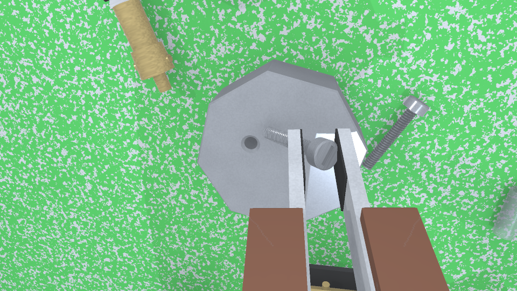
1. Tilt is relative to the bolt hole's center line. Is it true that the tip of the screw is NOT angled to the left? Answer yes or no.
no
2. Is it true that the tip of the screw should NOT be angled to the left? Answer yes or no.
yes
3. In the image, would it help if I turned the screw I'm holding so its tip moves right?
Yes
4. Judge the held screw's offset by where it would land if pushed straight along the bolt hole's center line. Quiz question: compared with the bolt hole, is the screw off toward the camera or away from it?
Toward it
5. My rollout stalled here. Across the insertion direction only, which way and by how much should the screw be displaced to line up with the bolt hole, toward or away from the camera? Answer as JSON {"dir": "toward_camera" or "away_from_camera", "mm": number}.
{"dir": "away_from_camera", "mm": 9.8}
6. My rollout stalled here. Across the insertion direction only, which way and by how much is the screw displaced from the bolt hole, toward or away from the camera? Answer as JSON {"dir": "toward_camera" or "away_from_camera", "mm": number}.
{"dir": "toward_camera", "mm": 9.8}
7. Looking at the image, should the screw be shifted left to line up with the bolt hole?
Yes
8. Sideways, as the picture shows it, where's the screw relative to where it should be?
Too far right
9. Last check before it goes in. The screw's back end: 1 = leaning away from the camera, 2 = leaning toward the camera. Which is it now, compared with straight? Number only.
2
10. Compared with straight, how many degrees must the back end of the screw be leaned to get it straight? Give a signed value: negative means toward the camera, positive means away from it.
+22°
